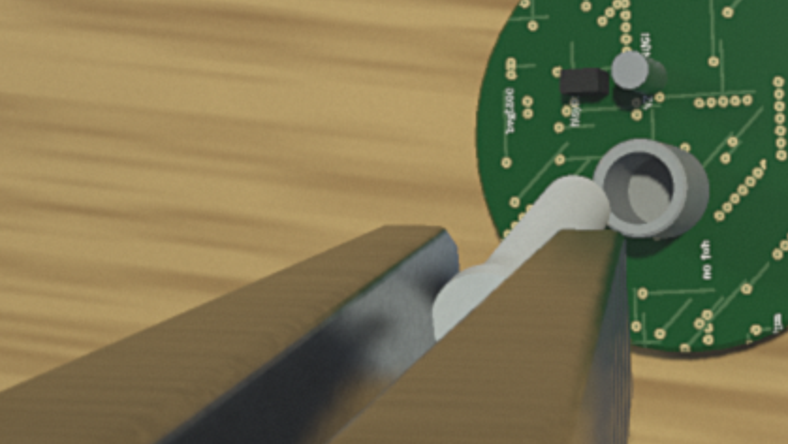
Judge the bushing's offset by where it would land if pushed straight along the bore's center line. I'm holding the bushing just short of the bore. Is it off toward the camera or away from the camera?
It's off toward the camera.

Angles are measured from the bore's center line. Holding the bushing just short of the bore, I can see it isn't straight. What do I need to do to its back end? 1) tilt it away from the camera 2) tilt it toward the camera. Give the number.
1

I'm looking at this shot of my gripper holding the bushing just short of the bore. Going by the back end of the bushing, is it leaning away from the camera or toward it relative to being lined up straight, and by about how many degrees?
Toward the camera, 7°

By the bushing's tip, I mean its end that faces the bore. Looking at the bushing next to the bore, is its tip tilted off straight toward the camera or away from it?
Its tip is tilted off away from the camera.

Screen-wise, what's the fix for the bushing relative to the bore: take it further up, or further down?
Take it further up on the screen.

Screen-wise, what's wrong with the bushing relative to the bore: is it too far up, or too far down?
It's too far down on the screen.

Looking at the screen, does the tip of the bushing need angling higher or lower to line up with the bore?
Lower

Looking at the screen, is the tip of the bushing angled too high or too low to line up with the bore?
Too high

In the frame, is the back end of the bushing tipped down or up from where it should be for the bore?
down
